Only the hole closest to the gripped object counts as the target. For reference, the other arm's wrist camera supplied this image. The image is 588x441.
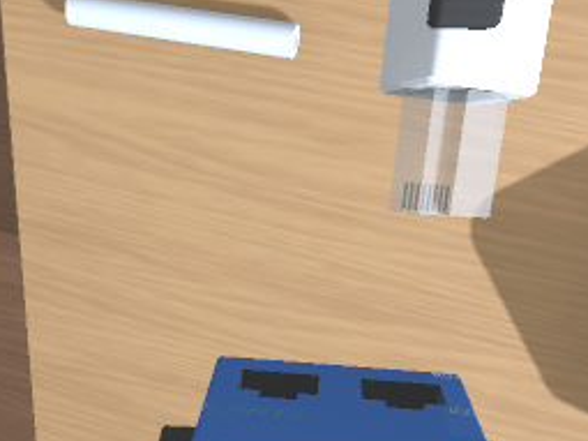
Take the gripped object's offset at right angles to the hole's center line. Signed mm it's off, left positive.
-0.7 mm
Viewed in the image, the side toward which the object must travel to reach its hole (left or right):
Left
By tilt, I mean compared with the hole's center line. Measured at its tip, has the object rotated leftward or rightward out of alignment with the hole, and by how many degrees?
Rightward, 2°
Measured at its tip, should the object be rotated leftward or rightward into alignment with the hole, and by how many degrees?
Leftward, 2°
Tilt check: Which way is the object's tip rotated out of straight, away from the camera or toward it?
The tip is rotated 12° toward the camera.
